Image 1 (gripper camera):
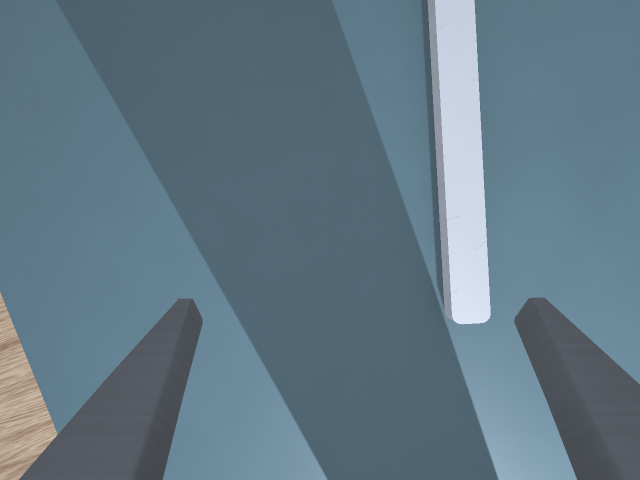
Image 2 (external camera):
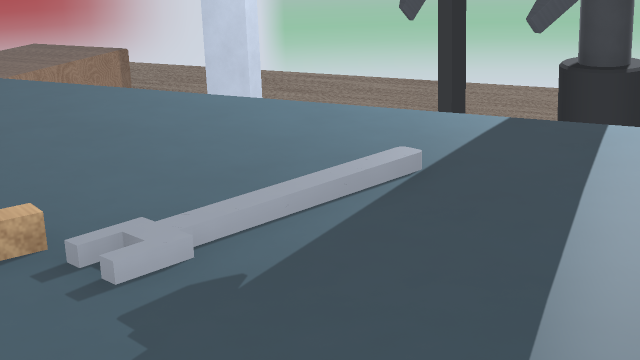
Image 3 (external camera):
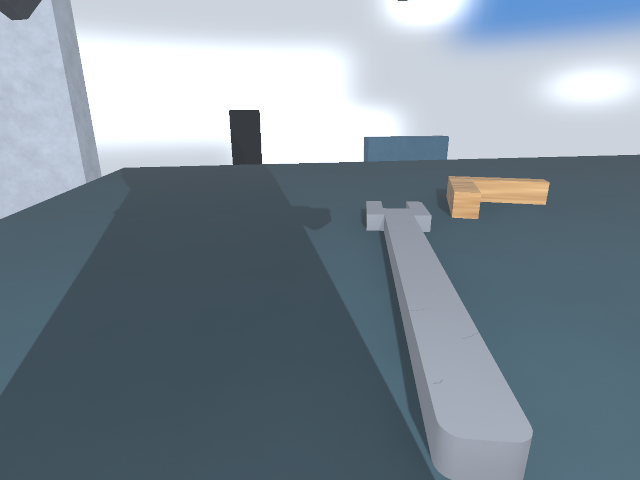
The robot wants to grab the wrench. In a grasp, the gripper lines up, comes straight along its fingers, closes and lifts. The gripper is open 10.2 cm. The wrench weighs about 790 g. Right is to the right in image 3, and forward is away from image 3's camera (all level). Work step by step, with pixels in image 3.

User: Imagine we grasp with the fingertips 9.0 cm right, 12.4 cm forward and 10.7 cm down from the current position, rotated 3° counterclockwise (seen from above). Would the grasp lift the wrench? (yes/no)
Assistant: Open fingertips: (332, 235) and (488, 240)
Their height above the table: 1.2 cm
Way in: clear.
The fingers overlap it by 1.0 cm from their tips.
Width at the pads: 2.2 cm
Once gripped, the pads press on it head-on.
Weight: about 790 g
Center of mass: (409, 253)
The pads can hold that.
Answer: yes
